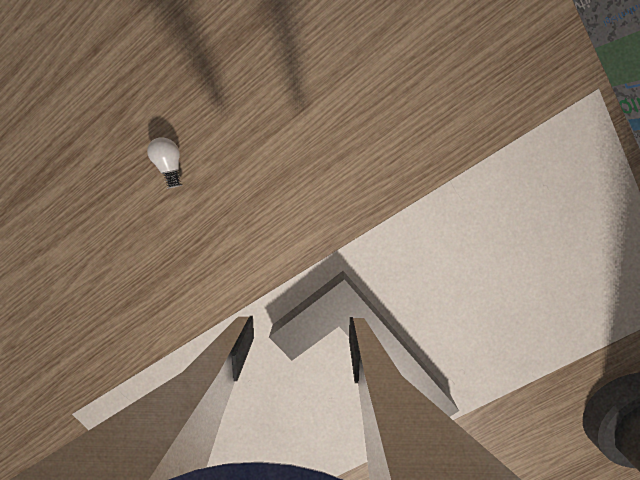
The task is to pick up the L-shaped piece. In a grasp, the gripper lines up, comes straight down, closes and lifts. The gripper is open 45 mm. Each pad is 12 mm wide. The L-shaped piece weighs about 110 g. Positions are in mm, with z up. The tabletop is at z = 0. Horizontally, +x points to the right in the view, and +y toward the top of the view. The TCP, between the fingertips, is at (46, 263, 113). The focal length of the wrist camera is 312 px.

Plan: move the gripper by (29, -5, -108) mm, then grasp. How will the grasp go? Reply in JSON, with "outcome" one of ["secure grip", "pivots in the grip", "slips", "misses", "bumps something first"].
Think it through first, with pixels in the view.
Open fingertips: (318, 261) and (374, 262)
Their height above the table: 5 mm
Way in: clear.
Between the pads: nothing. They close 3 mm to the side of it.
Answer: {"outcome": "misses"}

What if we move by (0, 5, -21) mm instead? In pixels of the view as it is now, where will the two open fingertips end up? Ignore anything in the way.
(261, 297) and (346, 299)

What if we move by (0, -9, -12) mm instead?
(259, 329) and (346, 330)

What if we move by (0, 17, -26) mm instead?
(263, 273) and (346, 274)

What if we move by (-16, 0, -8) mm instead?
(225, 317) and (315, 318)
